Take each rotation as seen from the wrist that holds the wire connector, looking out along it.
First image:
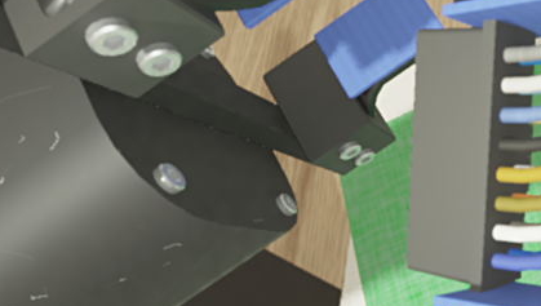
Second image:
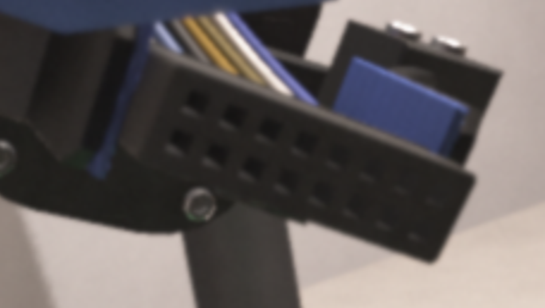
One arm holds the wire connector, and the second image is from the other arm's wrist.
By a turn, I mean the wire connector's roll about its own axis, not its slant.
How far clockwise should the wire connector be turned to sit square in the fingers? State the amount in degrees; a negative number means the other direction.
5
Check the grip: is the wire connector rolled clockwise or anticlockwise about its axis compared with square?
Anticlockwise
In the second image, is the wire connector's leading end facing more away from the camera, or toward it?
Toward
